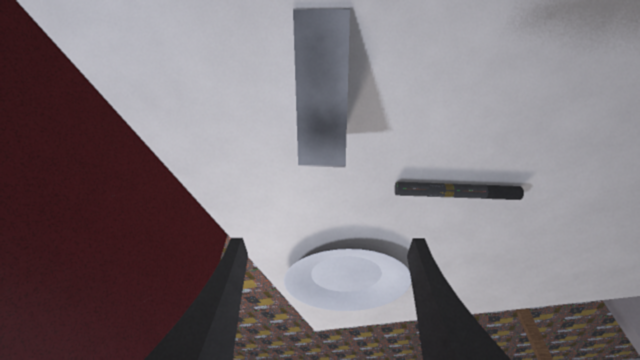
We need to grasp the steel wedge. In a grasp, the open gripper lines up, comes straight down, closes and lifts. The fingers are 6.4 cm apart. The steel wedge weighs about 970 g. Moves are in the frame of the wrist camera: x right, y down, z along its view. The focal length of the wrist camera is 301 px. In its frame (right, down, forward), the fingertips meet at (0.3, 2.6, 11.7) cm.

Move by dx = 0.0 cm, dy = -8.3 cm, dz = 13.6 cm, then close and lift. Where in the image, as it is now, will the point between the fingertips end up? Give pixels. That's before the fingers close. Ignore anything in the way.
(323, 112)

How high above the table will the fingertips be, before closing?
2.5 cm

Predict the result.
It's held firmly, and lifts cleanly.
